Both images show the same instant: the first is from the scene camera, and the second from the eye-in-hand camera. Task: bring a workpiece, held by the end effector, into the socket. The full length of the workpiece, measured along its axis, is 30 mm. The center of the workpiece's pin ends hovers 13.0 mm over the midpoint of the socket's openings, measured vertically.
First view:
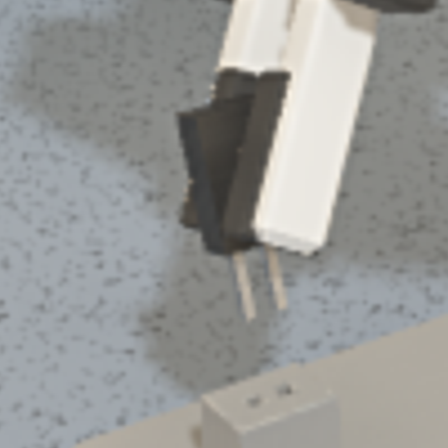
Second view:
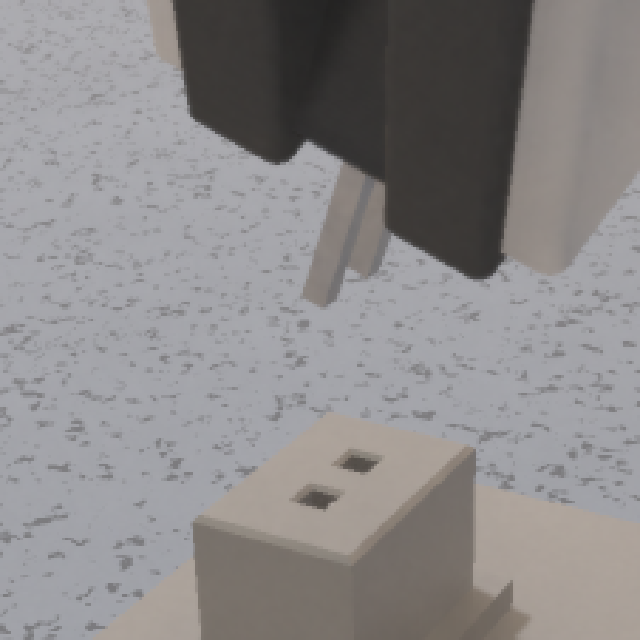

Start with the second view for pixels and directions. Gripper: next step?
Tilt the workpiece's top 17° to the left and 10° further from the camera, pivoting on its bottom. Shift the workpiece 0.6 mm to the left. Then slide it straight in.
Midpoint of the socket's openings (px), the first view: (269, 394)
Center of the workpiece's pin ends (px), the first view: (264, 312)
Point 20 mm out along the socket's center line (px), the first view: (265, 270)
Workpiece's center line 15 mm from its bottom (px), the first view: (242, 208)
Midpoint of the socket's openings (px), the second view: (338, 478)
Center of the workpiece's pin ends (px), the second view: (341, 282)
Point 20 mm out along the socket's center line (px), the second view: (327, 162)
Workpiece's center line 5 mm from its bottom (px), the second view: (365, 208)
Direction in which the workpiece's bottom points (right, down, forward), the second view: [-0.28, 0.71, 0.65]
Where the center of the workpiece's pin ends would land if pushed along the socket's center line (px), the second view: (347, 480)
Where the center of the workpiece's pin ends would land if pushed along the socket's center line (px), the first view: (267, 392)
